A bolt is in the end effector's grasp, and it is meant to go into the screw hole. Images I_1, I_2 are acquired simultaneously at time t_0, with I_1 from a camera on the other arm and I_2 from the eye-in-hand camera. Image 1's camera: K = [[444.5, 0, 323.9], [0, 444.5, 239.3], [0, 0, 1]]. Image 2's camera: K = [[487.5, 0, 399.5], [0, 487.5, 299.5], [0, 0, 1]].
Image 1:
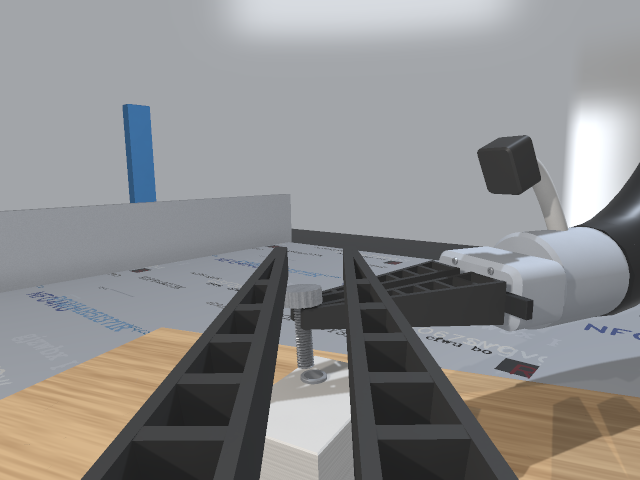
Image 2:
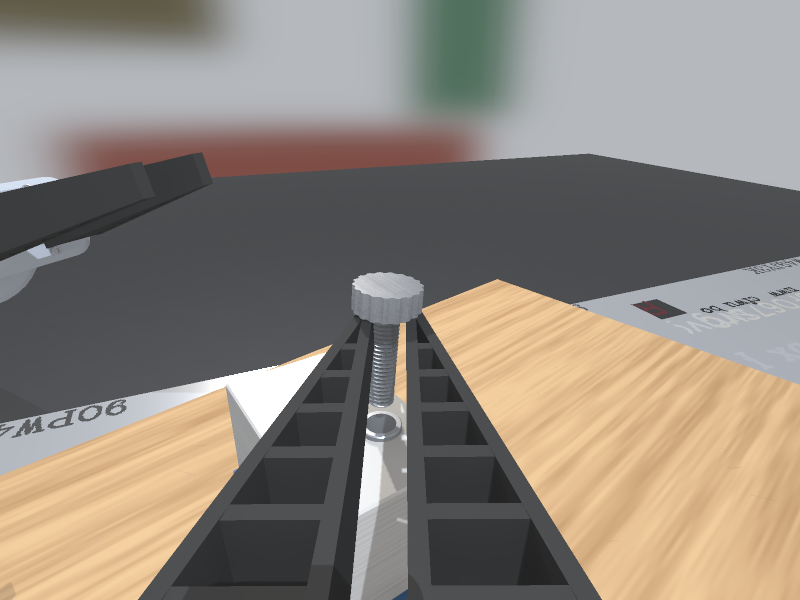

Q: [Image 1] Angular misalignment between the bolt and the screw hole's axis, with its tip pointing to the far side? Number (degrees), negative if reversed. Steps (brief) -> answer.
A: Tip at [305, 365]
30 mm back along its center line: [302, 315]
If it were straight, that would be at [304, 316]
The difference has a component of 0.9 px to the far side
At about 0.55 px/mm, that's 0.9 / 0.55 = 1.6 mm
Its tail end leans asin(1.6 / 30) = 3° that way, so its tip points to the near side
Answer: -3
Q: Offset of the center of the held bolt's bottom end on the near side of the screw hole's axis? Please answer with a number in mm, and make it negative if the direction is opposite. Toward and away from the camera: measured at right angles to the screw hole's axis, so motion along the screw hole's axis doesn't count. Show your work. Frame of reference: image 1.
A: Image 1: tip at [305, 365], screw hole at [313, 374]
Image 2: tip at [380, 400], screw hole at [380, 423]
Let g be the gap along the axis, d the offset away from image 1's camera, and s the offset to the right in image 1
s ≈ -4.5 mm
In image 1 it looks 5.0 mm out along the axis: 0.9 g + 0.43 d = 5.0
In image 2 it looks 0.0 mm across the axis (right is positive): 0.9 d - 0.43 s = 0.0
Solving: g = 6.6 mm, d = -2.2 mm
Answer: 2.2
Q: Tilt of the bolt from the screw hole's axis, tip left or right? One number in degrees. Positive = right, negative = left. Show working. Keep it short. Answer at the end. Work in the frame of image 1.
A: Tip at [305, 365]
30 mm back along its center line: [302, 315]
If it were straight, that would be at [304, 316]
The difference has a component of 2.3 px left
At about 1.75 px/mm, that's 2.3 / 1.75 = 1.3 mm
Its tail end leans asin(1.3 / 30) = 2° that way, so its tip points right
Answer: 2
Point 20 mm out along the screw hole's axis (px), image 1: [313, 342]
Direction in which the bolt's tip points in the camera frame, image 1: [0.06, 0.99, 0.10]
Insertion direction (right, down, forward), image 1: [0.01, 0.99, 0.15]
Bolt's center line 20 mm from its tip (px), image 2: [383, 353]
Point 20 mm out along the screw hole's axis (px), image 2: [380, 377]
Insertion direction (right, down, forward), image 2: [-0.01, 0.91, 0.41]
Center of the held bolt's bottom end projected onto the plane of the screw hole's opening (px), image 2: [380, 414]
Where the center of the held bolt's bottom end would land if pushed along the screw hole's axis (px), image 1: [306, 376]
